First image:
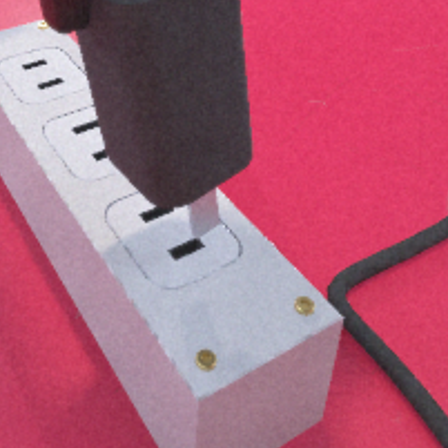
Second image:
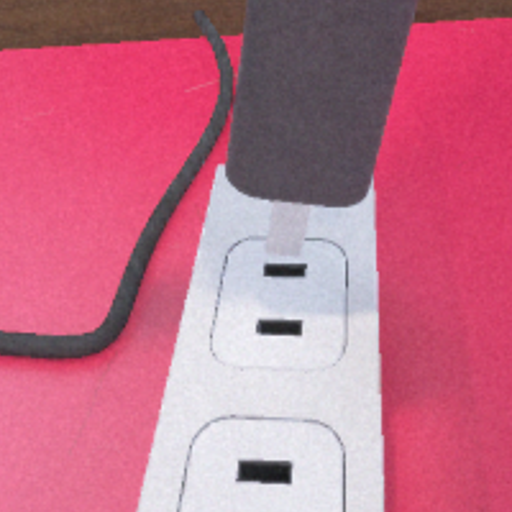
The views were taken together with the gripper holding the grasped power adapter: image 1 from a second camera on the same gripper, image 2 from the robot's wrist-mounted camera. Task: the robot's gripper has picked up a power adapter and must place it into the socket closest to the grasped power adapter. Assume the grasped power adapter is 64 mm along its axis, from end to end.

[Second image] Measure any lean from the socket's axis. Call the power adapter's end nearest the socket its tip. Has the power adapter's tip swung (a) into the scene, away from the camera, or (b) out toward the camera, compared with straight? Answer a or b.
a

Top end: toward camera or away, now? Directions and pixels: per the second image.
toward

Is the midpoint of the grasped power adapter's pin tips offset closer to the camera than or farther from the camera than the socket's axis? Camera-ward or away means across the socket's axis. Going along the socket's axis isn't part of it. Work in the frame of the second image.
Farther

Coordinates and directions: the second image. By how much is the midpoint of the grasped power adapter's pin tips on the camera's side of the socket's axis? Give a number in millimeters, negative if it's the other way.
-6.4

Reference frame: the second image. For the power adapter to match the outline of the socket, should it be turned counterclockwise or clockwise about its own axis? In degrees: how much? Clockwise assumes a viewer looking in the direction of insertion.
Clockwise, 3 degrees

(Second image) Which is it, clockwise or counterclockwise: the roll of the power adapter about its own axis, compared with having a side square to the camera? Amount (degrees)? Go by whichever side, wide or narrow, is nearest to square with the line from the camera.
Counterclockwise, 6 degrees
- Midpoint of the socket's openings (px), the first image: (171,230)
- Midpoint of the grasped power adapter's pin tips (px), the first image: (188,212)
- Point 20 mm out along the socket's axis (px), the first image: (172,162)
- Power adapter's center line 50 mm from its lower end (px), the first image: (155,20)
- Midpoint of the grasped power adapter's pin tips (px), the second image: (283,226)
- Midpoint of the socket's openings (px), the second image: (282,297)
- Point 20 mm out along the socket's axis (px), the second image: (278,216)
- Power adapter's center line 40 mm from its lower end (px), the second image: (317,46)
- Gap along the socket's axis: 11.1 mm
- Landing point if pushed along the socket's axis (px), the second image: (285,270)
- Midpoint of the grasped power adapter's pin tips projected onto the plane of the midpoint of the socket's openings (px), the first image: (186,249)
